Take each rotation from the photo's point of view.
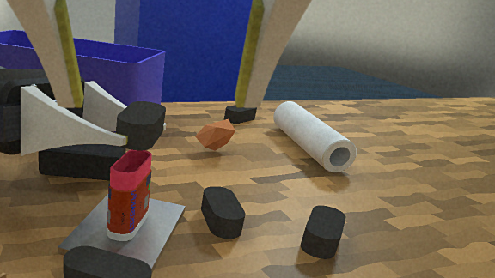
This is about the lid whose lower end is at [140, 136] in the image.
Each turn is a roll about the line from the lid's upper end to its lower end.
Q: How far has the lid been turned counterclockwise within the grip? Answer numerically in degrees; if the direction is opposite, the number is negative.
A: 13
